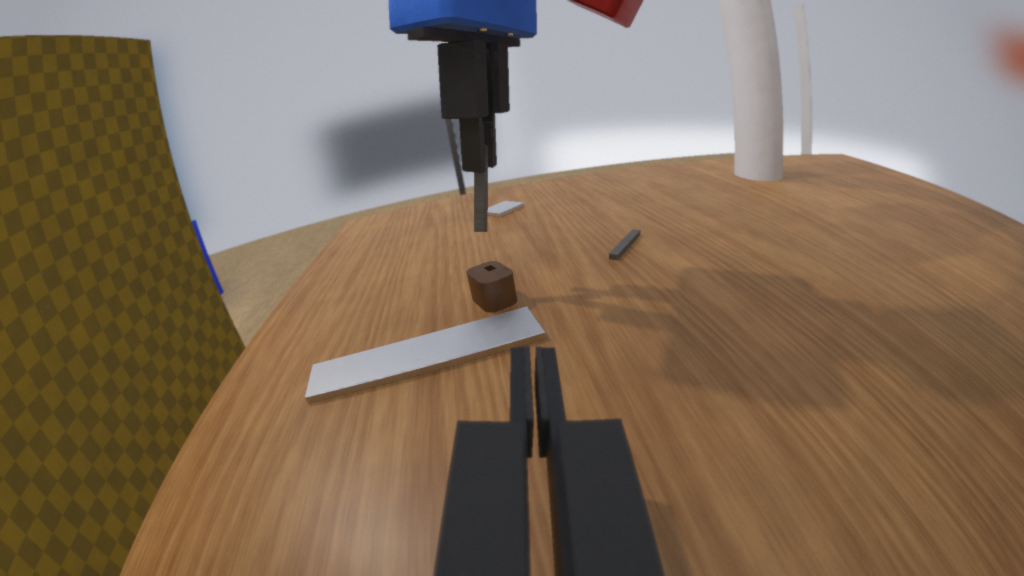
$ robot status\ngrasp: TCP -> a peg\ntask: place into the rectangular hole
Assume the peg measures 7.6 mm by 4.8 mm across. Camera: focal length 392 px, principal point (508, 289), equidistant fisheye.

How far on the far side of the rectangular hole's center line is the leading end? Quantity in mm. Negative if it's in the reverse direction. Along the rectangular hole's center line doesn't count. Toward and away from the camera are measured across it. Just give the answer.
4.1

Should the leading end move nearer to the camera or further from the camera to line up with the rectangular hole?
Nearer

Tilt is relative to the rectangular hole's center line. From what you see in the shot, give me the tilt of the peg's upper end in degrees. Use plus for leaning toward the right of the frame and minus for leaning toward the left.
11°

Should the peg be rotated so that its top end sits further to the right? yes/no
no

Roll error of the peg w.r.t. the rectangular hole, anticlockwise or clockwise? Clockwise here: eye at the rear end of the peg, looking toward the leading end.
Anticlockwise

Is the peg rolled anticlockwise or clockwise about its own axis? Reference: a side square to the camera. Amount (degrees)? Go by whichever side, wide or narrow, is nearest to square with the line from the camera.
Can't tell exactly from this view: probably between 48 degrees clockwise and 7 degrees clockwise. A closer look or another angle would help.

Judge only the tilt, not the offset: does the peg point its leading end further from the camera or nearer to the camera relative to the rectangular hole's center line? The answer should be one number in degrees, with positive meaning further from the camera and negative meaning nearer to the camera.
-15

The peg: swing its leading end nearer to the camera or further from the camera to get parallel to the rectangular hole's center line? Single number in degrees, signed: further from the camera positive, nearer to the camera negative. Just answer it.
15
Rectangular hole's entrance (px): (489, 268)
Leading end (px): (480, 231)
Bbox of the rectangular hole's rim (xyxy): [483, 264, 496, 271]
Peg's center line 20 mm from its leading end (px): (480, 201)
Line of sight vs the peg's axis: 88 degrees
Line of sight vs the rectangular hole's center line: 67 degrees
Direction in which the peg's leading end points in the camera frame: [-0.01, 0.98, 0.19]
